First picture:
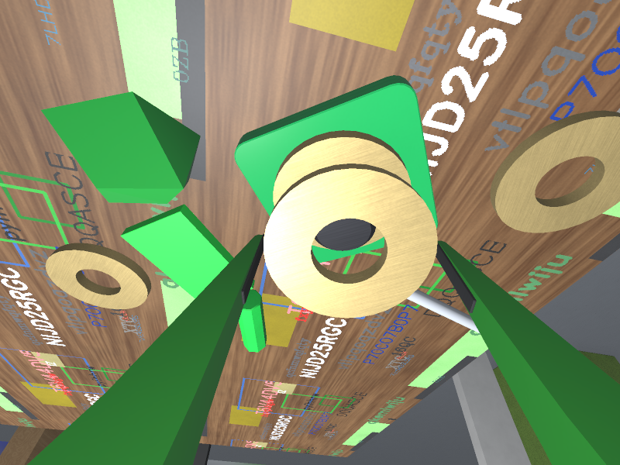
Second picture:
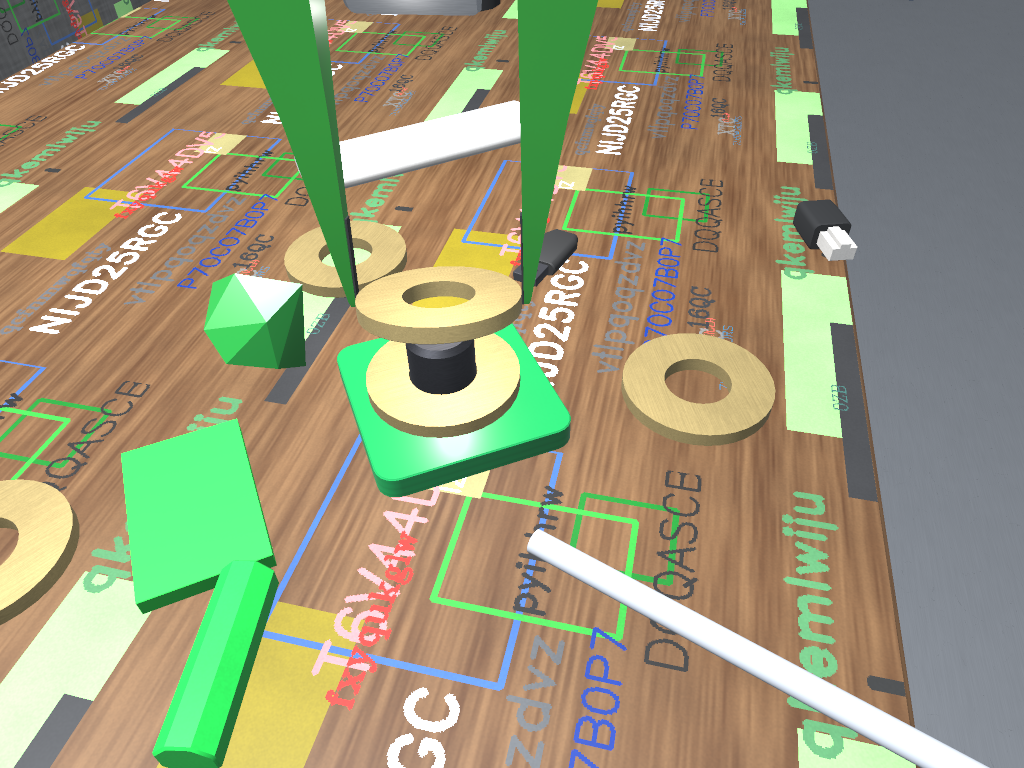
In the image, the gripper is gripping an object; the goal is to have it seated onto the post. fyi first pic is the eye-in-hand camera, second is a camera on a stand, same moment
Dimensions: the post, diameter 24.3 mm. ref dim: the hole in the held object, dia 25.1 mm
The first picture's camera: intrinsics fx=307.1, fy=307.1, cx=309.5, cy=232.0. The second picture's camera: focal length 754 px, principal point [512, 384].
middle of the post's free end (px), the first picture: [343, 231]
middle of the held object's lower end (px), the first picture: [347, 244]
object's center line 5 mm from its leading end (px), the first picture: [348, 251]
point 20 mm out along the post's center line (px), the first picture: [346, 273]
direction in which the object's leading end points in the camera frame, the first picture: [0.04, -0.46, 0.89]
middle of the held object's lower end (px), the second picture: [440, 309]
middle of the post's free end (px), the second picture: [438, 331]
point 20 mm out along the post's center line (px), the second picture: [433, 285]
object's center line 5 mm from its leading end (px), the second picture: [439, 296]
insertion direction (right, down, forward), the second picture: [0.02, 0.73, 0.68]
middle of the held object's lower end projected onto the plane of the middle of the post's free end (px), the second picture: [442, 328]
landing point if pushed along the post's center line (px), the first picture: [346, 228]
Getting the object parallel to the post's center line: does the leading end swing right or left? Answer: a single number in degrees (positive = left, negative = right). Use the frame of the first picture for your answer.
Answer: -1
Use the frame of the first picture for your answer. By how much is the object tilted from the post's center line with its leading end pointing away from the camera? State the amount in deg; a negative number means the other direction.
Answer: +15
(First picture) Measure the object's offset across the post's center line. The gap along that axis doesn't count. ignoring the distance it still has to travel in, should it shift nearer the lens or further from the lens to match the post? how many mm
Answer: further from the lens, 1.7 mm
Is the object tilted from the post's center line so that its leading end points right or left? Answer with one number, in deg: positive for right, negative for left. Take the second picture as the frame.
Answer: -1
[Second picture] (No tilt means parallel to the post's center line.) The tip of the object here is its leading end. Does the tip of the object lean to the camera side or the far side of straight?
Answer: It leans to the camera side, by 15°.
